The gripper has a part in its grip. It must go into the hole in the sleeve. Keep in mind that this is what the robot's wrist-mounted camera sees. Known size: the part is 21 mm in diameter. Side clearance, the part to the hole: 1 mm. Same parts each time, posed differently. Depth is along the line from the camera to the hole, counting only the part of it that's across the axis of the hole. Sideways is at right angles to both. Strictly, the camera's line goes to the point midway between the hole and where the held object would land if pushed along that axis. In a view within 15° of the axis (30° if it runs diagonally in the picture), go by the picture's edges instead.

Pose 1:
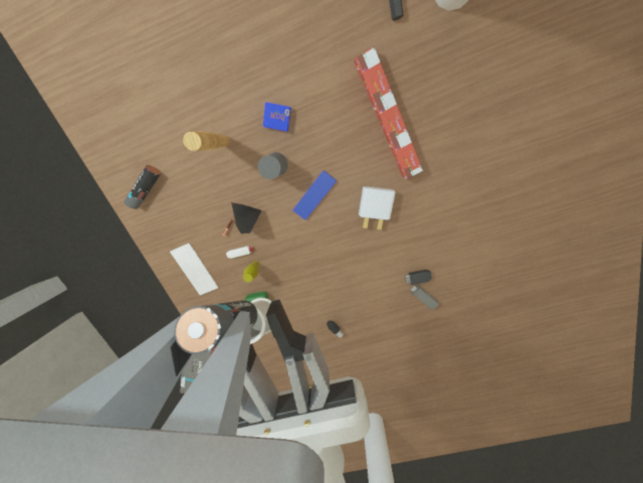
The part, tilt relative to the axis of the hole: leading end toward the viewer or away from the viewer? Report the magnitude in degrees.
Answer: away, 4 deg

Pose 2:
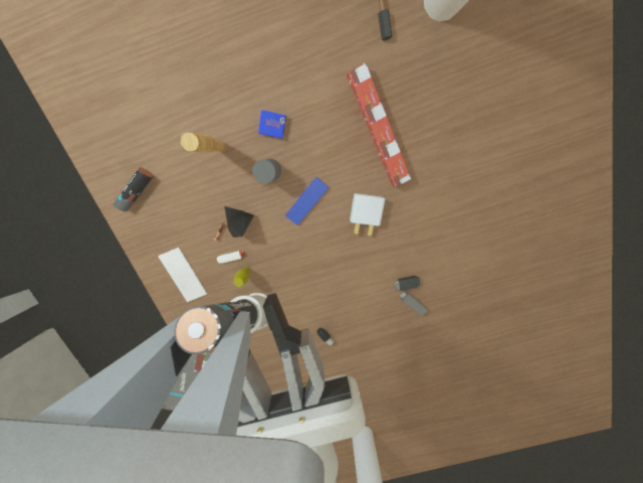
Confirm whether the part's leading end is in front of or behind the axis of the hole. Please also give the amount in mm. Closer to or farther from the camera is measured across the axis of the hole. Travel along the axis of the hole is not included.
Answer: 0.0 mm
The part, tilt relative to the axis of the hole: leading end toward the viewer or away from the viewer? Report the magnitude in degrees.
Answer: 0 deg

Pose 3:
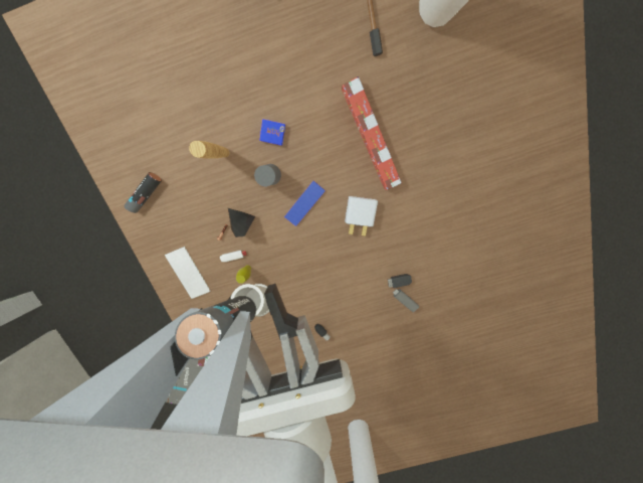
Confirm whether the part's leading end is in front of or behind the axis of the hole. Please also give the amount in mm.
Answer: in front, 3.3 mm
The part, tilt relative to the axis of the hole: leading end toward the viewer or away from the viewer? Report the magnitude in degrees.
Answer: 0 deg

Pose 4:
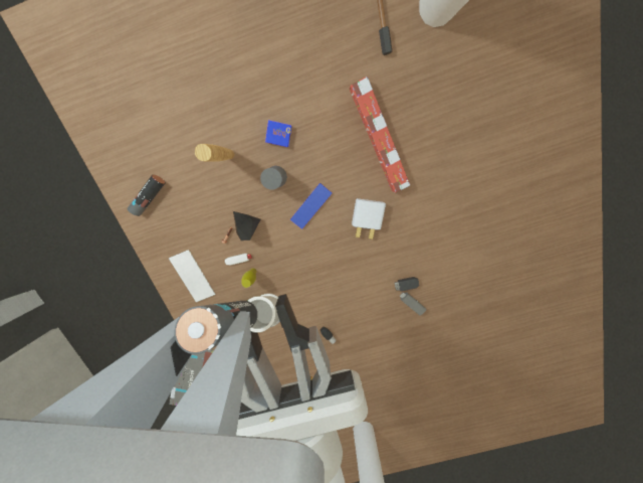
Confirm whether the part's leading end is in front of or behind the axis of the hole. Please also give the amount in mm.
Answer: behind, 4.8 mm
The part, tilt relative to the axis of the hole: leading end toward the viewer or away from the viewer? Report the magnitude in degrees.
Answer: 0 deg

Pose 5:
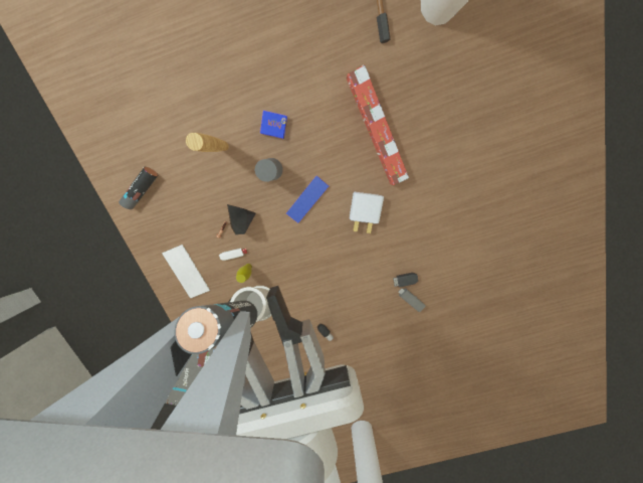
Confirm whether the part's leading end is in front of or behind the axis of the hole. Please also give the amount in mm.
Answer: behind, 1.7 mm
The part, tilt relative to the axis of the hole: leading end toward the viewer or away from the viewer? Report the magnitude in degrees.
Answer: 0 deg
